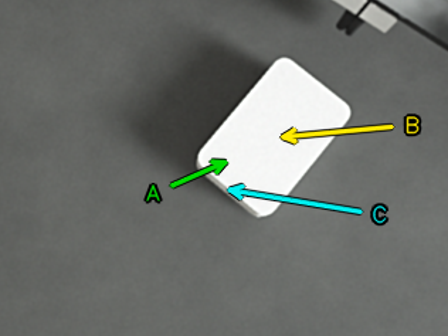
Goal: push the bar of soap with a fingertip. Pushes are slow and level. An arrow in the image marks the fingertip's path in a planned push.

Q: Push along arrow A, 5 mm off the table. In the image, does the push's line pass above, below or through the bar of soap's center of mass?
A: Through it

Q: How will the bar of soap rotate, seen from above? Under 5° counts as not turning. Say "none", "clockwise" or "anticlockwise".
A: none
